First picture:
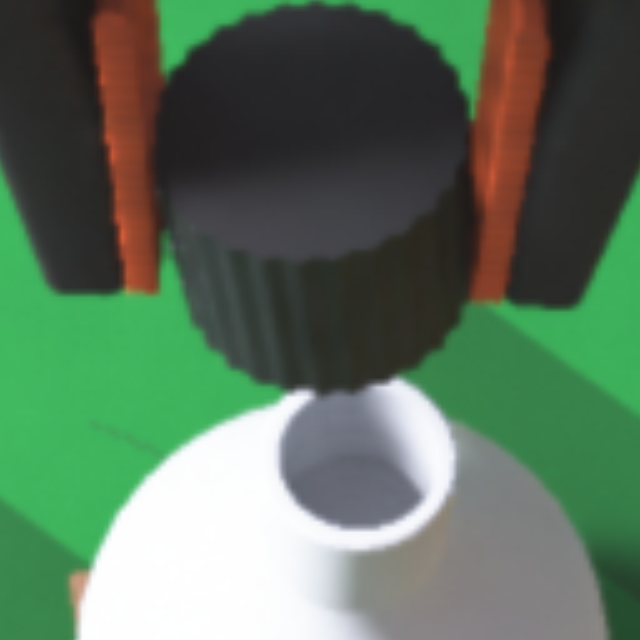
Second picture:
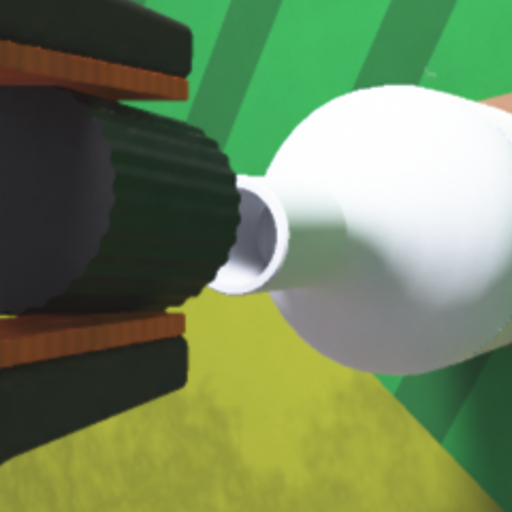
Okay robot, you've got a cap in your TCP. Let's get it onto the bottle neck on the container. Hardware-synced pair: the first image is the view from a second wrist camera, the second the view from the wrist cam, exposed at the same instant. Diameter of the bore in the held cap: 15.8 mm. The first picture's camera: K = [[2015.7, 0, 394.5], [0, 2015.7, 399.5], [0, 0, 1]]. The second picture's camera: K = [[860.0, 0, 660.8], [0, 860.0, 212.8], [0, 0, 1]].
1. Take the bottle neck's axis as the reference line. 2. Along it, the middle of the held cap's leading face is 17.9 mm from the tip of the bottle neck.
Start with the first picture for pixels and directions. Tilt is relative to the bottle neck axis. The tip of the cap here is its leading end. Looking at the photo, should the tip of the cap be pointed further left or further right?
It should be pointed further left.
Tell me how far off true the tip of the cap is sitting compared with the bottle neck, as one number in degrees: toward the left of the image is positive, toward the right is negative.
-6°
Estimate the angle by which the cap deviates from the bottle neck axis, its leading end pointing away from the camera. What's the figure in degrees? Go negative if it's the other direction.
-2
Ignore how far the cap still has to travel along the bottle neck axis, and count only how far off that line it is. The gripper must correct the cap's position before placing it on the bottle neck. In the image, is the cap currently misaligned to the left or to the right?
To the left
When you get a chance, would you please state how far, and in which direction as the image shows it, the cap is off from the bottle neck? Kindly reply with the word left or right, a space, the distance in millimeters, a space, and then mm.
left 2.8 mm
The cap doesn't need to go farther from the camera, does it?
No, it doesn't.
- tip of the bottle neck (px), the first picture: (358, 456)
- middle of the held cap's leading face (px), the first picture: (329, 269)
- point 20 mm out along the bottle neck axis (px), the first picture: (368, 320)
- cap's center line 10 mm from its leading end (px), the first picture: (316, 181)
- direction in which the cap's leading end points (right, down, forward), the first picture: [0.05, 0.50, 0.87]
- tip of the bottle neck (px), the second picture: (234, 235)
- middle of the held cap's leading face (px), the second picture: (153, 214)
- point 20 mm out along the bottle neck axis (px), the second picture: (93, 240)
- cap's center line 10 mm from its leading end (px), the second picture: (68, 203)
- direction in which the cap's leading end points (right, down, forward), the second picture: [0.18, 0.10, 0.98]
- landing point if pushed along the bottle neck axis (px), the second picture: (270, 215)
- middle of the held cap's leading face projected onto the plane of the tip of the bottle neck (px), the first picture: (324, 394)
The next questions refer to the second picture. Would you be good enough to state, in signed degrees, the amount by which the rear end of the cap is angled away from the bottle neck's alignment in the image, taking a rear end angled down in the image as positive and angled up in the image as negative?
-6°
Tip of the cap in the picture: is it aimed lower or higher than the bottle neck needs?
lower
